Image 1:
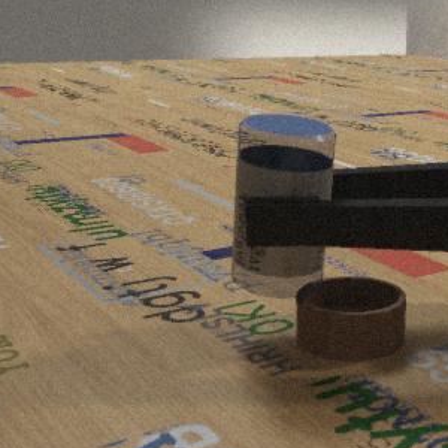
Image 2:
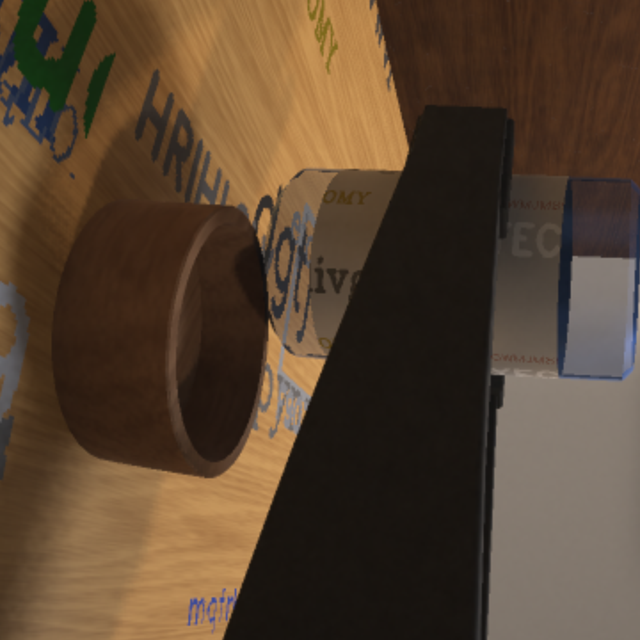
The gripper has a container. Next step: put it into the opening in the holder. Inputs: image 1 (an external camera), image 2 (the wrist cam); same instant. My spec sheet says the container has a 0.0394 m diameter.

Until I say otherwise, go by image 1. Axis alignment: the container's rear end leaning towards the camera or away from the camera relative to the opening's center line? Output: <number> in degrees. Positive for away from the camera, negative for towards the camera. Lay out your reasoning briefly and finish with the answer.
If it were straight, the container would be seen about 70° from end-on
It's seen about 66° from end-on
Its rear end leans 70 - 66 = 4° towards the camera, so its leading end points away from the camera
Answer: -4
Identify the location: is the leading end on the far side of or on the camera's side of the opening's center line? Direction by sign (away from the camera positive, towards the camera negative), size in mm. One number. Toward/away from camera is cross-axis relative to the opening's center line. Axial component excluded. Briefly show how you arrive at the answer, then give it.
Image 1: leading end at [277, 281], opening at [351, 294]
Image 2: leading end at [298, 261], opening at [226, 342]
Let g be the gap along the axis, d the offset away from image 1's camera, and s the offset to the right in image 1
s ≈ -32.3 mm
In image 1 it looks 5.2 mm out along the axis: 0.94 g + 0.35 d + 0.02 s = 5.2
In image 2 it looks -18.3 mm across the axis (down is positive): 0.72 d + 0.69 s = -18.3
Solving: g = 4.2 mm, d = 5.5 mm
Answer: 5.5
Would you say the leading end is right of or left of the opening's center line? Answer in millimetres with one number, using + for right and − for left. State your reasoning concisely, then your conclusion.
Leading end at [277, 281], opening at [351, 294]
Gap along the axis ≈ 4.0 mm
Pushed straight in, it lands at [277, 289]
Its miss has a component of 74.3 px left
Scale that way ≈ 2.3 px/mm
Offset = 74.3 / 2.3 = 32.3 mm
Answer: -32.3
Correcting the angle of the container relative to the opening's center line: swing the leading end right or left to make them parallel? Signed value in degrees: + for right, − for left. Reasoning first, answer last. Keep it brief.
Leading end at [277, 281]
50 mm back along its center line: [285, 170]
If it were straight, that would be at [274, 168]
The difference has a component of 10.6 px right
At about 2.44 px/mm, that's 10.6 / 2.44 = 4.3 mm
Its rear end leans asin(4.3 / 50) = 5° that way, so its leading end points left
Answer: 5
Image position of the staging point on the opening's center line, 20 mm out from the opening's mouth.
[352, 250]
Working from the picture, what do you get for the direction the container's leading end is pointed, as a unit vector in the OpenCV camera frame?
[-0.13, 0.91, 0.40]
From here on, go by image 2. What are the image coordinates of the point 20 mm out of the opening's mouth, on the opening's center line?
[335, 353]
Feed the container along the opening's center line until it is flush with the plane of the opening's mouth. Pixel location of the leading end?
[280, 260]
